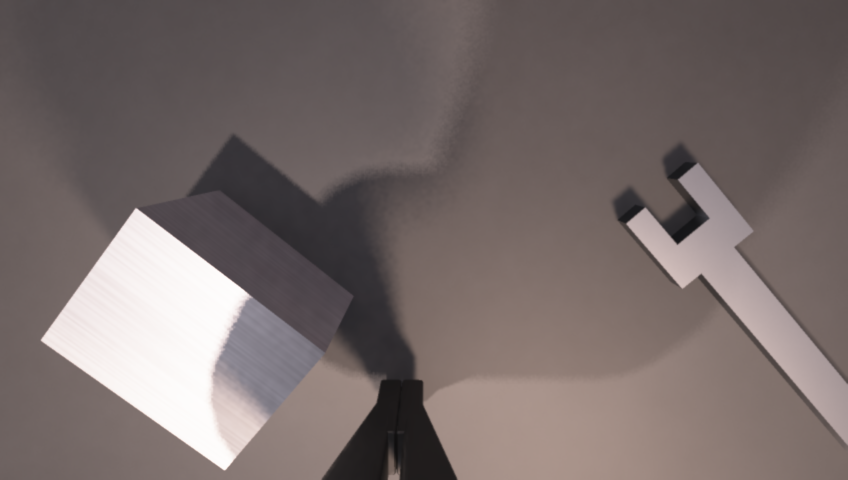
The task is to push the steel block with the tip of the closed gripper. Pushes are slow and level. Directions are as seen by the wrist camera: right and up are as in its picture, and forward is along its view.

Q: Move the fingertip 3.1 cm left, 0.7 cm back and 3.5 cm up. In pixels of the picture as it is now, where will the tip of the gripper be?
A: (316, 309)

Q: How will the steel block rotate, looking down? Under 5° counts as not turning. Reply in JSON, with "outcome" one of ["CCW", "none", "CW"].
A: {"outcome": "CCW"}
